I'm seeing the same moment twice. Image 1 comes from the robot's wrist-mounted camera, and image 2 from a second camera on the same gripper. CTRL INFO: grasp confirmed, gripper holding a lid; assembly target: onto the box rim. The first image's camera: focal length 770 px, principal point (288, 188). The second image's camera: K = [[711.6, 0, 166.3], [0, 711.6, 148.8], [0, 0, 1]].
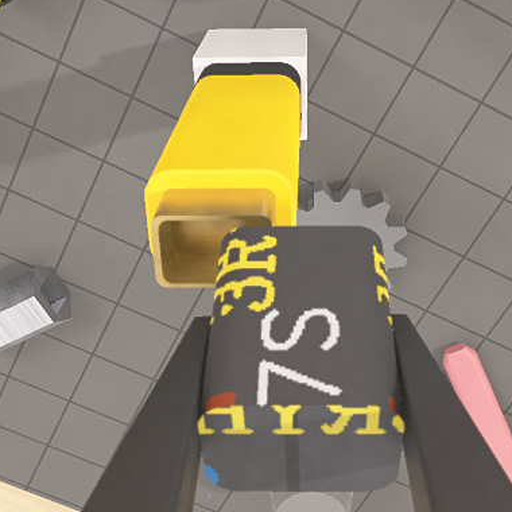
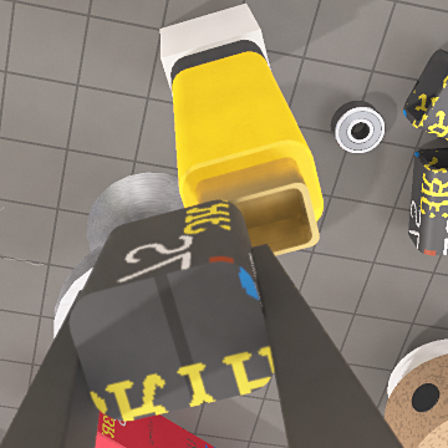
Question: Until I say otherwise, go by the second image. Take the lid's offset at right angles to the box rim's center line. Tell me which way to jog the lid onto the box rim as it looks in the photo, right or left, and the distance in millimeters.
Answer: Right, 13.9 millimeters
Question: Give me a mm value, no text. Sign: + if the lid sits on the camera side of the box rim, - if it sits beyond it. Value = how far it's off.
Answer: -1.4
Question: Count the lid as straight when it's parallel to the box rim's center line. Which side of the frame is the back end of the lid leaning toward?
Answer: Left
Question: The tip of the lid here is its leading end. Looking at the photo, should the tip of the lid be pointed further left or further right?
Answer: It should be pointed further left.
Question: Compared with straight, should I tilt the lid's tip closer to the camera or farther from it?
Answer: Closer to the camera.
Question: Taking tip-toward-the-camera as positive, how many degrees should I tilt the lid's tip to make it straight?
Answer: 14 degrees
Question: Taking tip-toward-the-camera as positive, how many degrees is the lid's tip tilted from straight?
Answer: -14 degrees
